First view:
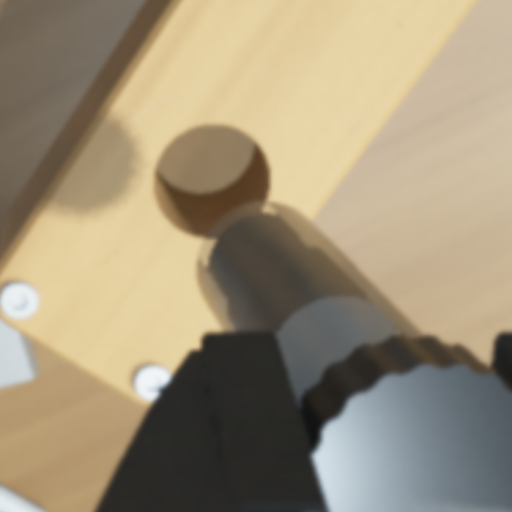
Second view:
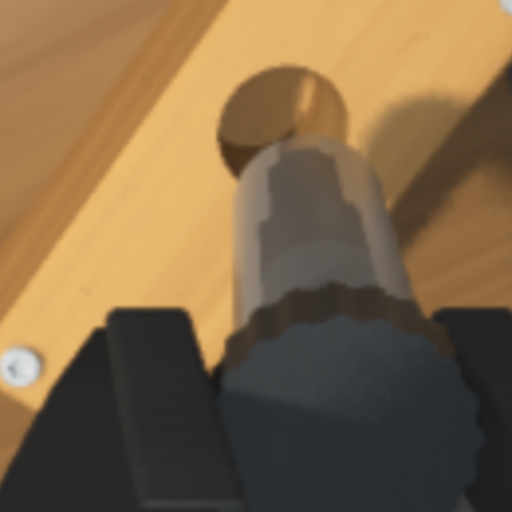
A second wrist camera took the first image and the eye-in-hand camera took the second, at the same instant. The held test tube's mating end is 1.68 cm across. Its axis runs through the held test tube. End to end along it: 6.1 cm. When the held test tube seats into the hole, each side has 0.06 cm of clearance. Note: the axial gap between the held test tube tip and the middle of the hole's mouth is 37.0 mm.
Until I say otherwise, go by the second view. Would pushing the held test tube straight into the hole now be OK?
Not yet. Tilt the held test tube's back end 8° right, pivoting on its tip. Move the held test tube 4 mm right and 1 mm down in the image. Then push it straight in.
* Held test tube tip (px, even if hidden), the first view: [259, 263]
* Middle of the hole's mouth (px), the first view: [212, 182]
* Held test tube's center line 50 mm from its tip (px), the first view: [384, 424]
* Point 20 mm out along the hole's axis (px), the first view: [221, 219]
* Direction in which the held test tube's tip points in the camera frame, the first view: [-0.14, -0.41, 0.90]
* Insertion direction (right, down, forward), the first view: [0.00, -0.42, 0.91]
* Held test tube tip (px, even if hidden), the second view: [306, 204]
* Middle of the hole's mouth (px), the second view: [283, 131]
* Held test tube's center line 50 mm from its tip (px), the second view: [333, 384]
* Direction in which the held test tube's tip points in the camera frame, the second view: [0.14, -0.42, 0.90]
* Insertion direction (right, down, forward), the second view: [0.00, -0.42, 0.91]
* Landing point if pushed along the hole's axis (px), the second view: [257, 126]
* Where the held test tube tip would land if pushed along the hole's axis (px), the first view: [235, 187]
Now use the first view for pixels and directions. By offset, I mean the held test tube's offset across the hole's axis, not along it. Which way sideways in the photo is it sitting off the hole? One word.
right
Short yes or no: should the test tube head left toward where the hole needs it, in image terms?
Yes
